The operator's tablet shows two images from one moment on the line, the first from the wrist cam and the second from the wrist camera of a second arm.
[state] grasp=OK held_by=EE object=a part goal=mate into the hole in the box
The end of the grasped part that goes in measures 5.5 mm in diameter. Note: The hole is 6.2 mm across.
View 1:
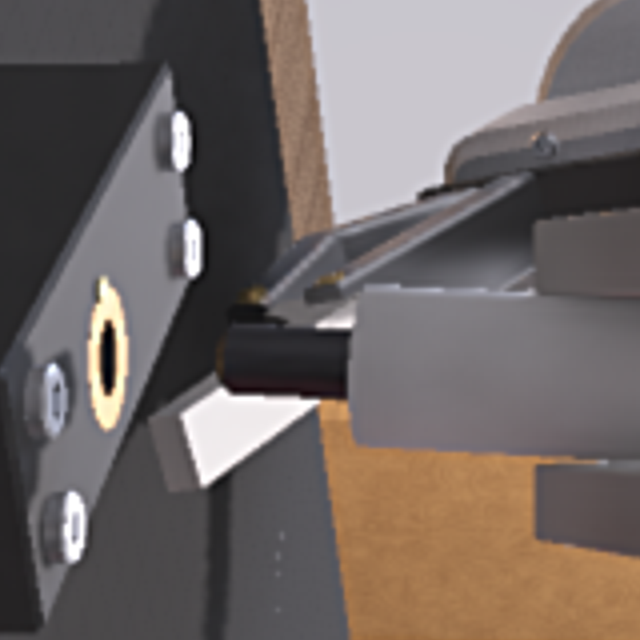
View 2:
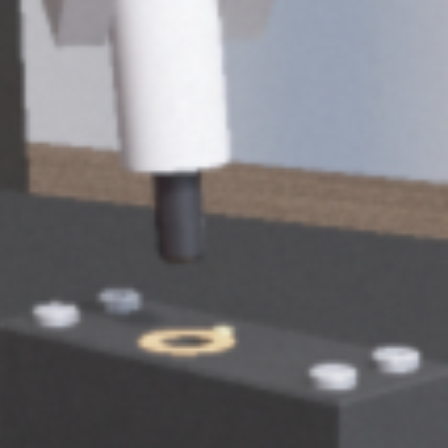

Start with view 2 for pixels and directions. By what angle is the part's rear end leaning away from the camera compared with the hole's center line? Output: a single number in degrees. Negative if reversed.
2
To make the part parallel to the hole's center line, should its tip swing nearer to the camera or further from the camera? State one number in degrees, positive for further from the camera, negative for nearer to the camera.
2
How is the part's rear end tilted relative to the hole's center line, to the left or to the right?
Left
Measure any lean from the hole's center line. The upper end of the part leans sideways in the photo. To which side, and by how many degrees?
Left, 3°
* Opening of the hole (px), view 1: [107, 358]
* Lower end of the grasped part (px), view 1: [222, 358]
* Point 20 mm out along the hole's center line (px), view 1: [365, 358]
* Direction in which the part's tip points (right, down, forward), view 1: [-0.99, -0.04, 0.16]
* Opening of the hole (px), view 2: [187, 341]
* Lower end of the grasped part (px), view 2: [183, 260]
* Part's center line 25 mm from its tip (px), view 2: [164, 34]
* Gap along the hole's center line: 9 mm
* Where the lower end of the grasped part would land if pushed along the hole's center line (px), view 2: [184, 339]
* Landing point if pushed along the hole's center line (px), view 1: [104, 358]
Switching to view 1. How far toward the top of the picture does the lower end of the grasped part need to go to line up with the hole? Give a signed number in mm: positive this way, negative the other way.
0
